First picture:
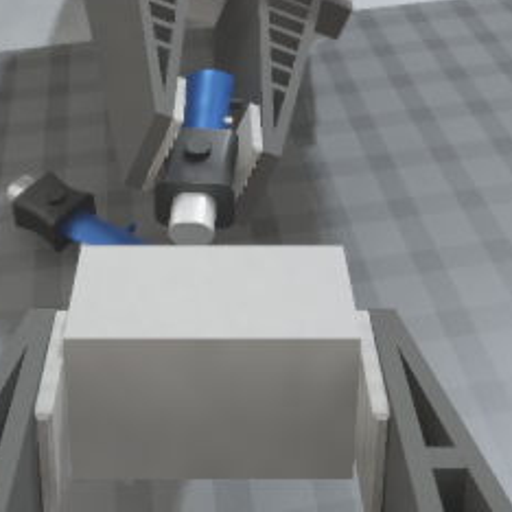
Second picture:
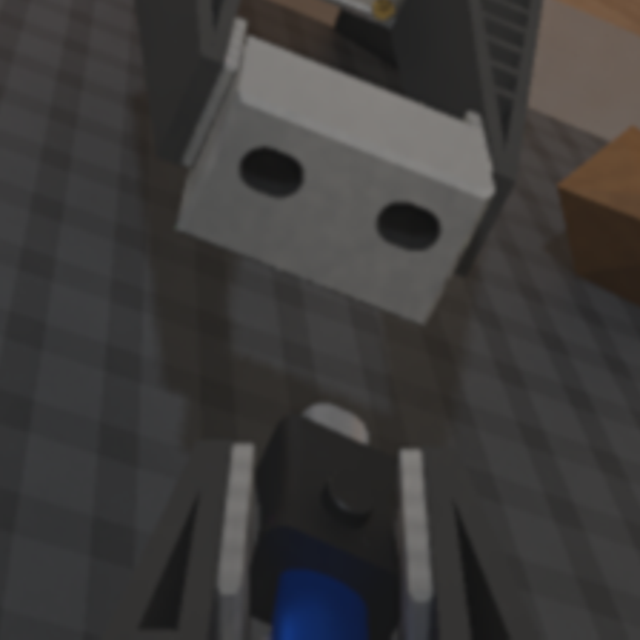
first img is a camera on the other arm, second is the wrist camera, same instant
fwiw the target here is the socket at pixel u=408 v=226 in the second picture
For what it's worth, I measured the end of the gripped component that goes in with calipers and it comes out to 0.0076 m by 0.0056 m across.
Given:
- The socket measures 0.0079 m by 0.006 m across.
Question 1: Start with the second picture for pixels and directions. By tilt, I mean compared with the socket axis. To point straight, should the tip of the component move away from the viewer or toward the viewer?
toward
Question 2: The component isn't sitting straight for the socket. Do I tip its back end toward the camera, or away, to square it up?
Away
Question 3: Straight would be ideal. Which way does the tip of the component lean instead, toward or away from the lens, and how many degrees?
Away from the lens, 6°
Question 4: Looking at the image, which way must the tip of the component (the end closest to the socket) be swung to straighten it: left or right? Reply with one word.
left
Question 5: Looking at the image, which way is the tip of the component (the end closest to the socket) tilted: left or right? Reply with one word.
right
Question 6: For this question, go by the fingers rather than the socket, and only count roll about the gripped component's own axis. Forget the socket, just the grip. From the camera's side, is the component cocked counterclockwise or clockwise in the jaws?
clockwise
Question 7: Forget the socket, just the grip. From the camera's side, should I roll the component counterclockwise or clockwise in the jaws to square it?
counterclockwise
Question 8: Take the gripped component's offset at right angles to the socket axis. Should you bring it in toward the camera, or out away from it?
In toward the camera
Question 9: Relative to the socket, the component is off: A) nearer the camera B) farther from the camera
B
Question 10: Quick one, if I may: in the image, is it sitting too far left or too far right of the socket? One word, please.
left
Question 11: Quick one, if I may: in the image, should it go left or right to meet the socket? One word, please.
right
